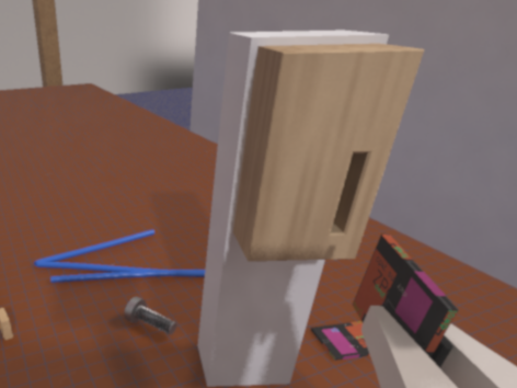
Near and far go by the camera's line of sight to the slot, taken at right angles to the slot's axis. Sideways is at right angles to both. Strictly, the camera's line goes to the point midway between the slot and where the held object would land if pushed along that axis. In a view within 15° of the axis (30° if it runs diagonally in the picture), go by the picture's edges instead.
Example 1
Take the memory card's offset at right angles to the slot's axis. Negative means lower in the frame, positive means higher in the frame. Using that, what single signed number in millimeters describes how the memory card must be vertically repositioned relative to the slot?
+11.1 mm
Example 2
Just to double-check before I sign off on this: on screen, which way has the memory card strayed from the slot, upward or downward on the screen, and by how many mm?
Downward, 11.1 mm
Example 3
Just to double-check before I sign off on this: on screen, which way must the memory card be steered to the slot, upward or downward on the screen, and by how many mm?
Upward, 11.1 mm
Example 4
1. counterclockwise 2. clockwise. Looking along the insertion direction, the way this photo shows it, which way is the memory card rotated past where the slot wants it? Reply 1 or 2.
2
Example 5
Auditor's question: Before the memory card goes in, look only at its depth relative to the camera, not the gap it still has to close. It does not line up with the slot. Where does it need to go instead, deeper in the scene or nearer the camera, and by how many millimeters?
Nearer the camera, 8.9 mm
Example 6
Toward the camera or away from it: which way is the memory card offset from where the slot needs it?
Away
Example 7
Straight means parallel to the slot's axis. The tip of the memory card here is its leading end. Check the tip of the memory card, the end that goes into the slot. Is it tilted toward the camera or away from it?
Away from it
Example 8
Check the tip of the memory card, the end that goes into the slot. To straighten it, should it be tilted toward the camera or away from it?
Toward the camera
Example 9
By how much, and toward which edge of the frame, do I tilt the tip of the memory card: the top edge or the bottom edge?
5° toward the bottom edge
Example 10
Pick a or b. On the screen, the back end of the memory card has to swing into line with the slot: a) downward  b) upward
b
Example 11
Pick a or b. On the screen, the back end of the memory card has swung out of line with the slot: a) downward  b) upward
a
